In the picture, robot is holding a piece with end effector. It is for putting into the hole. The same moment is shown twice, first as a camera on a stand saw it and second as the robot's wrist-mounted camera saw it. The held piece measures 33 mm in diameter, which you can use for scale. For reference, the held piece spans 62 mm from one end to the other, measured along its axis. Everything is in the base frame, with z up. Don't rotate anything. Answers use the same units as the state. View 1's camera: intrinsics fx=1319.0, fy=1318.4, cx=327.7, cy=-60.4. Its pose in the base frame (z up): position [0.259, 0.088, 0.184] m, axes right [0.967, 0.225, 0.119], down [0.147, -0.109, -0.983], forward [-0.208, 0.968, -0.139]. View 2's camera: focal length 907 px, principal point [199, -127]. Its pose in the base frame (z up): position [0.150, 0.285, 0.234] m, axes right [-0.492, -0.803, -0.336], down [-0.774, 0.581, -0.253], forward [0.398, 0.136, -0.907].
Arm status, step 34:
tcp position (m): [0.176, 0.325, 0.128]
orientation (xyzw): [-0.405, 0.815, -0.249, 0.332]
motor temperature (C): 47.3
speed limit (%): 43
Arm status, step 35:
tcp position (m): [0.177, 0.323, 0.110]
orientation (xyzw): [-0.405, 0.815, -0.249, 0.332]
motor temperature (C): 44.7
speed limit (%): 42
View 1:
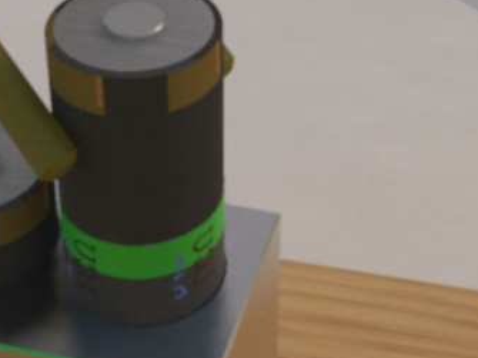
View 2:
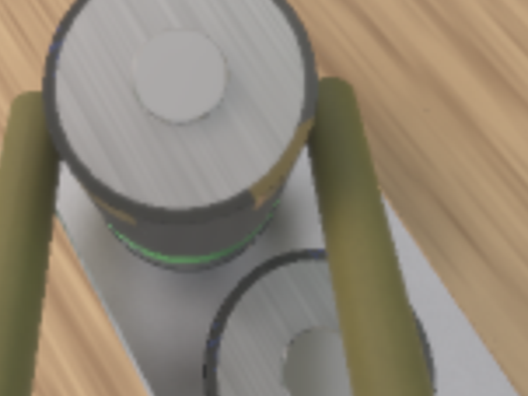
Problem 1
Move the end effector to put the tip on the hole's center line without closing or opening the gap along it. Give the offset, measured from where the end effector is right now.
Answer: [0.000, 0.000, 0.000]
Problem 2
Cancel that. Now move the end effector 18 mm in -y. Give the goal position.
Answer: [0.177, 0.305, 0.110]
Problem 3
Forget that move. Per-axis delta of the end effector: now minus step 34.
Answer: [0.001, -0.002, -0.018]
